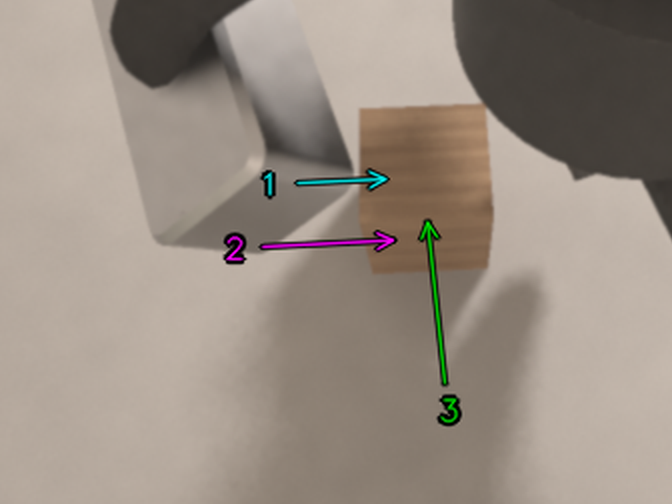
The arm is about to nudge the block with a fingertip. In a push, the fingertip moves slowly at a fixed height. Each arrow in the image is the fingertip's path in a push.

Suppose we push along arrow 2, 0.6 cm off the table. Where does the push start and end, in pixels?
From (262, 246) to (393, 240)

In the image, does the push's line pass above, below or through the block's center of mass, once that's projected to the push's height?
Below it

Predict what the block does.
It slides, and turns counterclockwise by about 20° (seen from above).
